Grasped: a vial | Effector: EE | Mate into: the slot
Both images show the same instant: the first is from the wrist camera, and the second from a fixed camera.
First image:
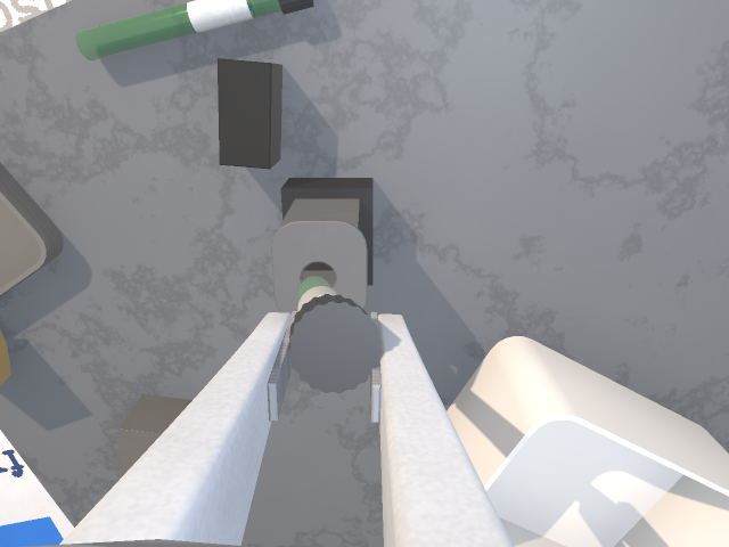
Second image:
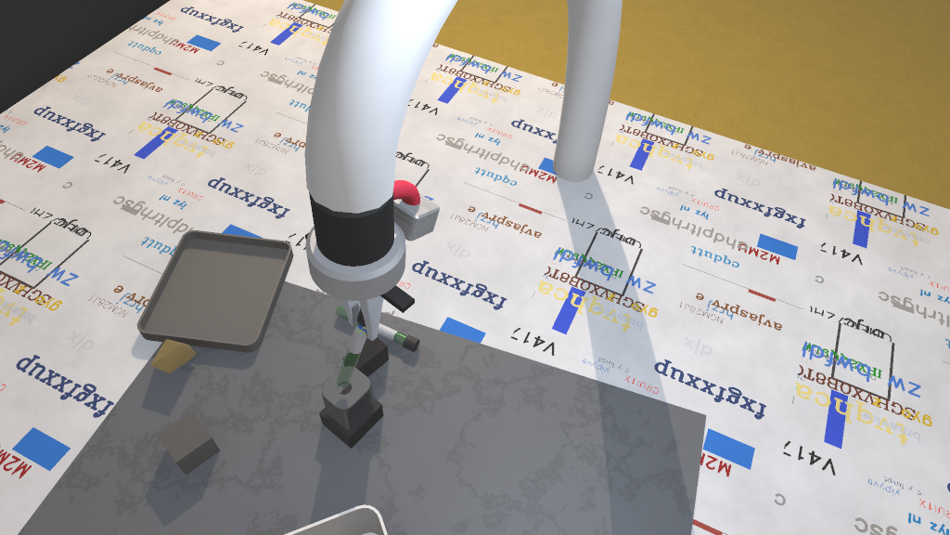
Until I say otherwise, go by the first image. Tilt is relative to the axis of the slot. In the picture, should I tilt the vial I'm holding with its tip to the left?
No

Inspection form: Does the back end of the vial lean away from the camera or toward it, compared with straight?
The back end leans 19° toward the camera.

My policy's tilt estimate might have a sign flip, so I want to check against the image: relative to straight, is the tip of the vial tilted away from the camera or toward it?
The tip is tilted away from the camera.

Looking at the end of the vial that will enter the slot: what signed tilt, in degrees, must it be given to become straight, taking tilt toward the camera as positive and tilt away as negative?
19°
